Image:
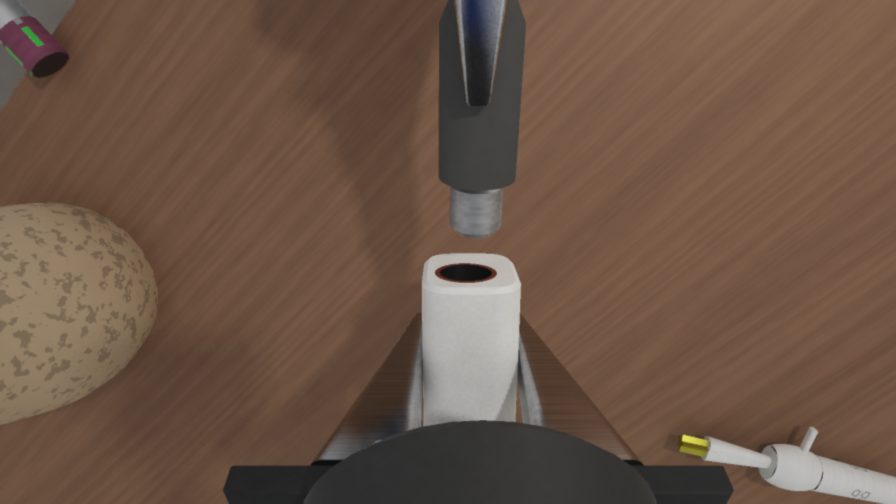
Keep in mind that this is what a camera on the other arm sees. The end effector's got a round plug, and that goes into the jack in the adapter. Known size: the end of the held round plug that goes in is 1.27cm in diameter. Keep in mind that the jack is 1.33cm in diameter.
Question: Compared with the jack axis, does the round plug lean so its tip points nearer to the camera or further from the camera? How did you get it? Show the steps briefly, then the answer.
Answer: If it were straight, the round plug would be seen about 76° from end-on
It's seen about 65° from end-on
Its rear end leans 76 - 65 = 11° nearer to the camera, so its tip points further from the camera
Final answer: further
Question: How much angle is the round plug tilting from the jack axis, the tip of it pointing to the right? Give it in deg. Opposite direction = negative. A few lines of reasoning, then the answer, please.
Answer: Tip at (475, 230)
20 mm back along its center line: (477, 152)
If it were straight, that would be at (476, 149)
The difference has a component of 1.5 px to the right
At about 4.27 px/mm, that's 1.5 / 4.27 = 0.4 mm
Its rear end leans asin(0.4 / 20) = 1° that way, so its tip points to the left
Final answer: -1
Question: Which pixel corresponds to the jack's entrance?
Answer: (465, 272)
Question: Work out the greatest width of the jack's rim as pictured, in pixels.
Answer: 52 px
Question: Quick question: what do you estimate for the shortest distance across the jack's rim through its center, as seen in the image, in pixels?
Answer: 17 px
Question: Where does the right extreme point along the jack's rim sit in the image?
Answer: (492, 273)
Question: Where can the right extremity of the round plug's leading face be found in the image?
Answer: (493, 231)
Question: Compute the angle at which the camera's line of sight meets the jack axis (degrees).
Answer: 71°
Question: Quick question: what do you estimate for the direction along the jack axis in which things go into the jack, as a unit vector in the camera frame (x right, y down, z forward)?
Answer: [0.00, 0.96, 0.28]
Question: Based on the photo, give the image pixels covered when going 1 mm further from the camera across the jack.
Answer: 1.3
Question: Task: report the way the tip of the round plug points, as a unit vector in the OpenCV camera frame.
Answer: [-0.01, 0.89, 0.45]
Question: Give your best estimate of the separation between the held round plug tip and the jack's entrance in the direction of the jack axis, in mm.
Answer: 10.9 mm
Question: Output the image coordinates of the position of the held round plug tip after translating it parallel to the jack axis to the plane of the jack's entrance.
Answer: (474, 272)
